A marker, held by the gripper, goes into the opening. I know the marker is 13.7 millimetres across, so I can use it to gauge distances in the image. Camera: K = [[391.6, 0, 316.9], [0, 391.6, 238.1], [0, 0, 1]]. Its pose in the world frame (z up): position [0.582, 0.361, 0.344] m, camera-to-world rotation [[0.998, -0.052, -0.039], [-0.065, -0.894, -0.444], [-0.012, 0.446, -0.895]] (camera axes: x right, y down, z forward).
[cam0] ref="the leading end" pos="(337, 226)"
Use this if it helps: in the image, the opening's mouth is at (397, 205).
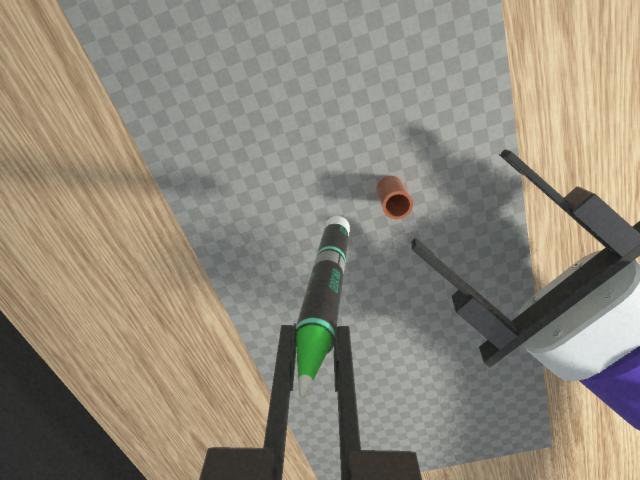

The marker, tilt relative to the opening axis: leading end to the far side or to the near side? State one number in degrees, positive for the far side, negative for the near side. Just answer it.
5
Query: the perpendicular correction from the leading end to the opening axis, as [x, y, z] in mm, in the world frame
[37.9, 0.2, 0.0]
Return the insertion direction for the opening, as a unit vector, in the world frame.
[0.00, 0.00, -1.00]
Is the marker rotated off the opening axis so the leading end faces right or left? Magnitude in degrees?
5 deg right
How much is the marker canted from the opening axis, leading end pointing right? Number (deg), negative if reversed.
5
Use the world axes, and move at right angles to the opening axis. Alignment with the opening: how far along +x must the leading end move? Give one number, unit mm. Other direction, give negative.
38
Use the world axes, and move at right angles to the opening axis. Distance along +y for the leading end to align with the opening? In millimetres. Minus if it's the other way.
0
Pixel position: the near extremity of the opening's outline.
(395, 194)
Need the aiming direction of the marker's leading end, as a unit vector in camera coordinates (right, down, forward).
[0.12, -0.39, 0.91]
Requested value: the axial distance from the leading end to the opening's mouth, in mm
26
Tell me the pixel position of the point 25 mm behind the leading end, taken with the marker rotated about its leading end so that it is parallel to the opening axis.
(339, 247)
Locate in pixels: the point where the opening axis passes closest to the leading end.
(405, 222)
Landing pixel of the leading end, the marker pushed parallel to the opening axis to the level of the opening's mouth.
(336, 209)
